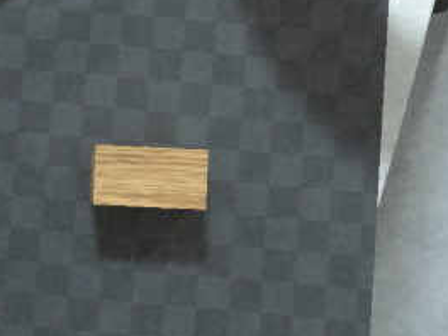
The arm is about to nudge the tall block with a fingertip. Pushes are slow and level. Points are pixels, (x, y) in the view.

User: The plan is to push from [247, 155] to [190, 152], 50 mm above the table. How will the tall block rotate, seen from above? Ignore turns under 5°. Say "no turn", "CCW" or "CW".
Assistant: CCW
